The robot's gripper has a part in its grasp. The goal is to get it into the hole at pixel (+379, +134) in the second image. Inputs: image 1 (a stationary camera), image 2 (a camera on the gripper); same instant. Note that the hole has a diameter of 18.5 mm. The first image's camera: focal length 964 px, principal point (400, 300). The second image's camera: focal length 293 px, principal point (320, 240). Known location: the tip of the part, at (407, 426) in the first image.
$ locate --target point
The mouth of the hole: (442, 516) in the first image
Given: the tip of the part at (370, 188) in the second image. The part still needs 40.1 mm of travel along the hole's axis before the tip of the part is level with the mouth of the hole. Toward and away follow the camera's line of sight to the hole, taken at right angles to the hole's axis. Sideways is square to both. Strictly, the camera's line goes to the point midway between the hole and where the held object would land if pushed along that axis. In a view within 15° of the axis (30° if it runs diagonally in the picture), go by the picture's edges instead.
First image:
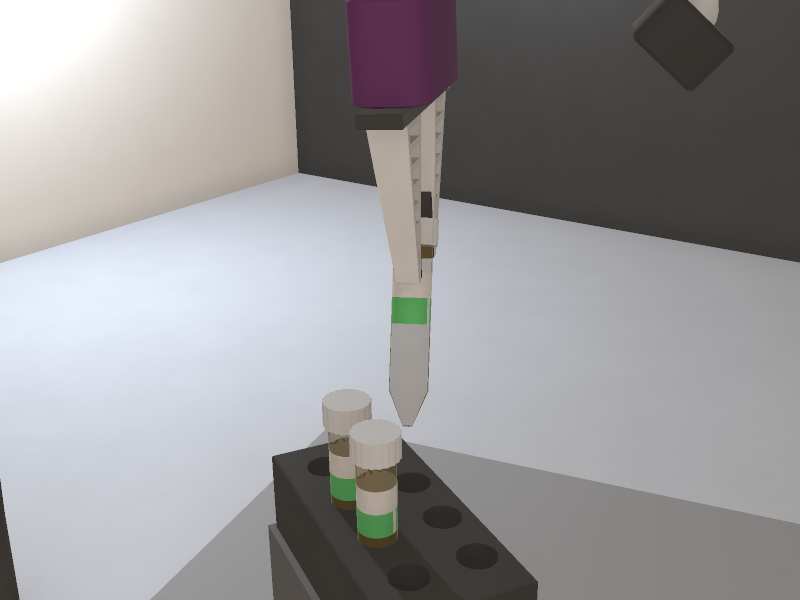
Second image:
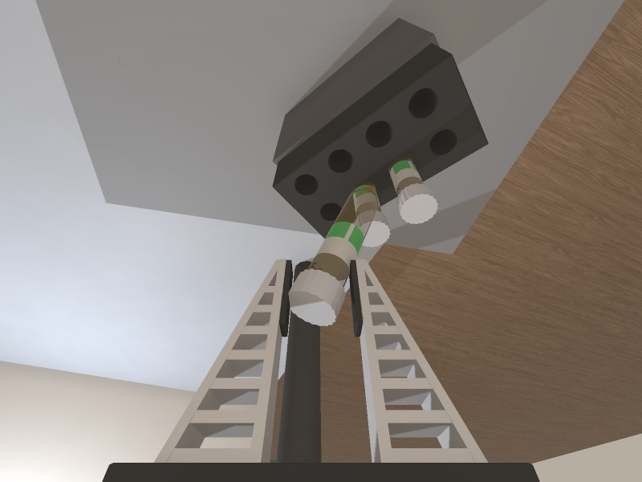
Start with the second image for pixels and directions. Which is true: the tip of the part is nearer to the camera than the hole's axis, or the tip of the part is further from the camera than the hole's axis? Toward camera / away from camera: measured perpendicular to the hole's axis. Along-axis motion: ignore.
further
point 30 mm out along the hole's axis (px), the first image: (442, 459)
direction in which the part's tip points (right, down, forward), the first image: [-0.03, 1.00, -0.01]
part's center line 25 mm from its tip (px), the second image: (358, 211)
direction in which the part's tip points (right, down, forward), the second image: [0.37, -0.64, 0.67]
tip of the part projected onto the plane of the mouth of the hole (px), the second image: (363, 159)
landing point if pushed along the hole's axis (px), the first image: (408, 501)
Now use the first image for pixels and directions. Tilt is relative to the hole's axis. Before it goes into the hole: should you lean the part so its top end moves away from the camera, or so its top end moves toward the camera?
toward
